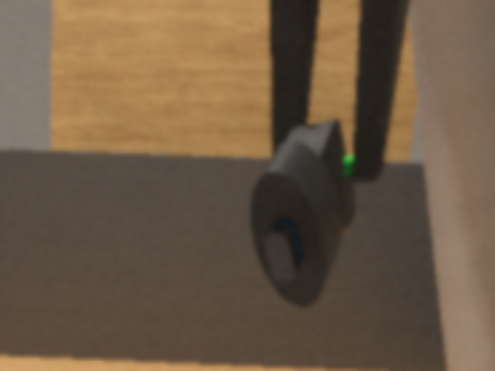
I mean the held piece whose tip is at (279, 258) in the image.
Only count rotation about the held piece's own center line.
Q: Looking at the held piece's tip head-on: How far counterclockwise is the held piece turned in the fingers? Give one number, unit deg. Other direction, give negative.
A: +6.5
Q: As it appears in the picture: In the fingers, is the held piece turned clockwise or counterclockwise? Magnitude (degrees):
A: 6.5 deg counterclockwise
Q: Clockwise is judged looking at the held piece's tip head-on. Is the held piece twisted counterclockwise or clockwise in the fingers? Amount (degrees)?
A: 6.5 deg counterclockwise
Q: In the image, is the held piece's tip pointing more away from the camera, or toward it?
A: toward
